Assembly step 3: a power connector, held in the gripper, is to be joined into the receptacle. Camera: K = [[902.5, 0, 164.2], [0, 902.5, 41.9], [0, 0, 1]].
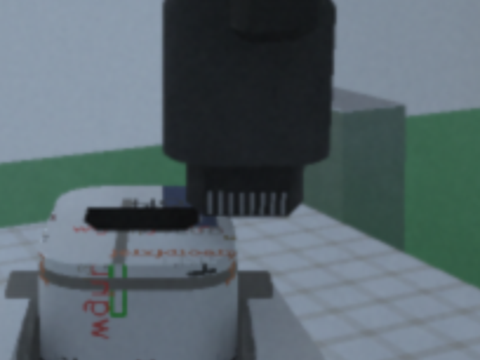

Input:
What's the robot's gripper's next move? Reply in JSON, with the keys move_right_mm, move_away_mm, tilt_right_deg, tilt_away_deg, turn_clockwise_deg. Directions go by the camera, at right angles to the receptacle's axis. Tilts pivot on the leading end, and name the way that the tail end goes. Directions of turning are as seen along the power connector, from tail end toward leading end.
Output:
{"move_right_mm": -15.5, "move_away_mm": 0.2, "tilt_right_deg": 0, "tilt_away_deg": 8, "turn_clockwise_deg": -1}
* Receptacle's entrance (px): [142, 218]
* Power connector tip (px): [243, 200]
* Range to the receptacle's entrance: 14.1 cm
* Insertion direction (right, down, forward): [0.00, 0.99, 0.11]
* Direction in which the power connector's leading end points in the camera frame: [0.00, 0.97, 0.24]
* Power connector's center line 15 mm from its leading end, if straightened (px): [244, 102]
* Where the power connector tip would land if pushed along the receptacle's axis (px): [243, 220]
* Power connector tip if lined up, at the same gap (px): [142, 198]
